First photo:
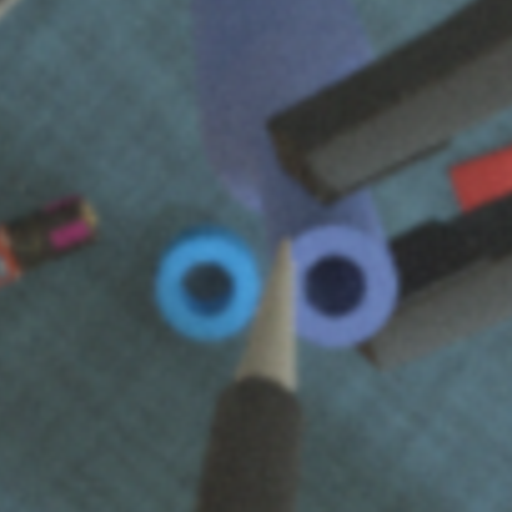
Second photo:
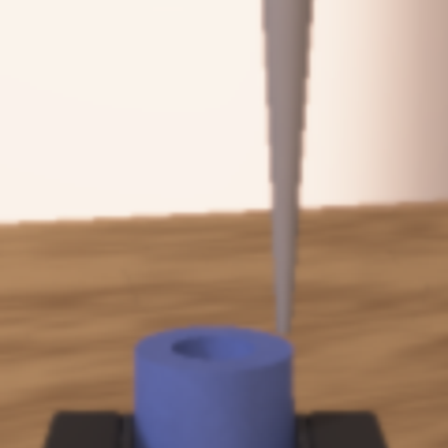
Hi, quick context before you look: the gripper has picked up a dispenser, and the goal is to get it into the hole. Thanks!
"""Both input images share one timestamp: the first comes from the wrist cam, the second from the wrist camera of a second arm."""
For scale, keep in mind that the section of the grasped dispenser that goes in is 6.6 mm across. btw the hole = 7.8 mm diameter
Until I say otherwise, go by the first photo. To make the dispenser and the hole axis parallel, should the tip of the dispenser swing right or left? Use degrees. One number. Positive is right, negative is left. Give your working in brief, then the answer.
Tip at (286, 244)
30 mm back along its center line: (266, 374)
If it were straight, that would be at (310, 374)
The difference has a component of 43.1 px left
At about 9.9 px/mm, that's 43.1 / 9.9 = 4.4 mm
Its rear end leans asin(4.4 / 30) = 8° that way, so its tip points right
Final answer: -8

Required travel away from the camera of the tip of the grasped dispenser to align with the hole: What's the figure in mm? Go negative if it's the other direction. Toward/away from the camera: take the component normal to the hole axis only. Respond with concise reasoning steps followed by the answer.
The first photo: tip at (286, 244), hole at (335, 286)
The second photo: tip at (284, 333), hole at (213, 347)
Let g be the gap along the axis, d the offset away from the first photo's camera, and s the offset to the right in the first photo
s ≈ -4.7 mm
In the first photo it looks -5.6 mm out along the axis: 0.44 g + 0.9 d + 0.02 s = -5.6
In the second photo it looks 1.2 mm out along the axis: 0.97 g + 0.03 d - 0.24 s = 1.2
Solving: g = 0.3 mm, d = -6.2 mm
Final answer: 6.2

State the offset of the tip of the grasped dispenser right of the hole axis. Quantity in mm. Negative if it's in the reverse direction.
-4.7
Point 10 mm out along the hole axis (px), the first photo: (344, 327)
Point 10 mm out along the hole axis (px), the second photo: (213, 229)
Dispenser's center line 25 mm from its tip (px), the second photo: (286, 58)
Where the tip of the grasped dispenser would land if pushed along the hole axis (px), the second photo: (284, 336)
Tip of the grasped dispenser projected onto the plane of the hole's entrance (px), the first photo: (286, 243)
